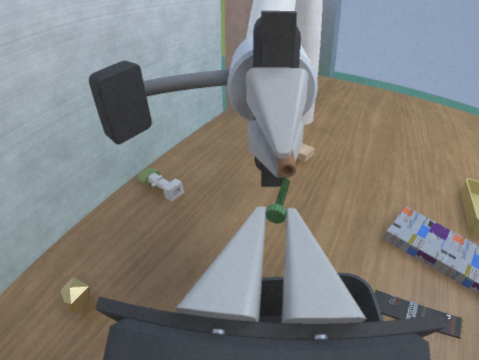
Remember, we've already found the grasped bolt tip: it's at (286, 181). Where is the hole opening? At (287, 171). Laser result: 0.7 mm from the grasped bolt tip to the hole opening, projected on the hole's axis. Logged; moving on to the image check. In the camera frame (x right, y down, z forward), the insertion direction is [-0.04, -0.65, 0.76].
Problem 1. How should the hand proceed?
Swing the grasped bolt's back end 17° to the right and 3° away from the viewer, pivoting on its tip. Move the grasped bolt 1.1 mm to the right and 6.1 mm toward the viewer. Then push it straight in.
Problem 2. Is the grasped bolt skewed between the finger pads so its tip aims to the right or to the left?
right
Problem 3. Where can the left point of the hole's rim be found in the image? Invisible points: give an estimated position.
(282, 171)
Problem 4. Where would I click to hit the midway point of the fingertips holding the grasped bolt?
(276, 210)
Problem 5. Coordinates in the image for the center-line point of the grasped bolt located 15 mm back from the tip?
(279, 201)
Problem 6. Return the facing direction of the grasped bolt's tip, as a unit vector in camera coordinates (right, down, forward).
[0.25, -0.63, 0.74]
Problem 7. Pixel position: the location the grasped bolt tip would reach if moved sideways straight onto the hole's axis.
(287, 171)
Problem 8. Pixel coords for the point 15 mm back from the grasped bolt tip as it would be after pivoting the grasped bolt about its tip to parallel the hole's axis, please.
(289, 202)
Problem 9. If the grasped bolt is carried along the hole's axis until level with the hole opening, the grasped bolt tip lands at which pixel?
(286, 180)
